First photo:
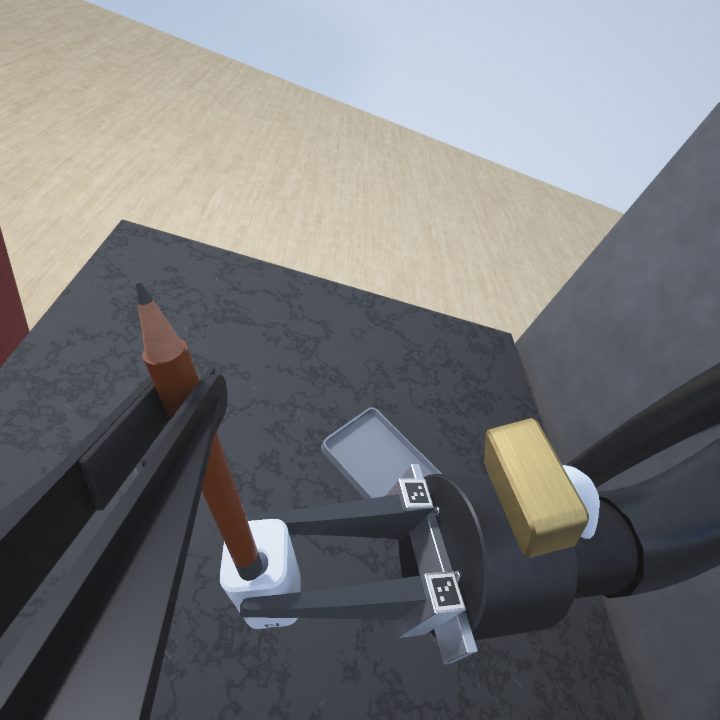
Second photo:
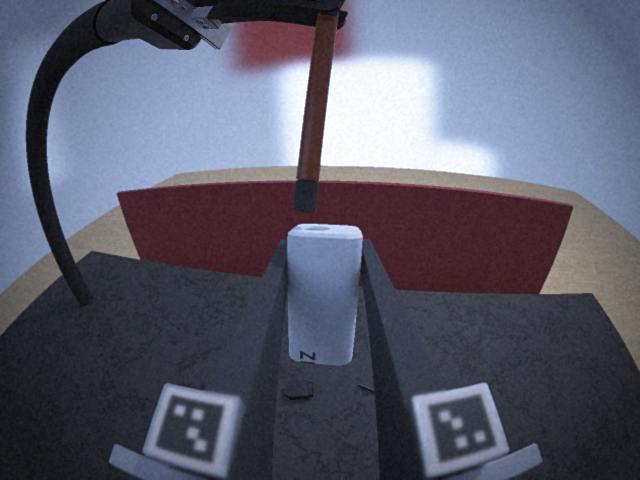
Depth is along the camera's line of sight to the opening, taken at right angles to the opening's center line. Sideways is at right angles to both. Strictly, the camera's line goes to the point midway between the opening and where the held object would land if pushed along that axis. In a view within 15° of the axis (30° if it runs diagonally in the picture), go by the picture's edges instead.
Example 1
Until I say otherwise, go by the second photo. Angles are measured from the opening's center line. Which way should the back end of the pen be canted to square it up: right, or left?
It should be canted left.
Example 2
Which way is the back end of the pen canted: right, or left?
It's canted right.
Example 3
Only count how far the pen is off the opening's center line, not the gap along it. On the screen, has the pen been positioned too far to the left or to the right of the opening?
It has been positioned too far to the left.
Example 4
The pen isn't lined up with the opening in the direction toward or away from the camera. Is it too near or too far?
Too far
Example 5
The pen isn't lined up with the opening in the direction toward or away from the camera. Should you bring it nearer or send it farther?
Nearer
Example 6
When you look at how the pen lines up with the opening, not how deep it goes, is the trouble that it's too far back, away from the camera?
Yes
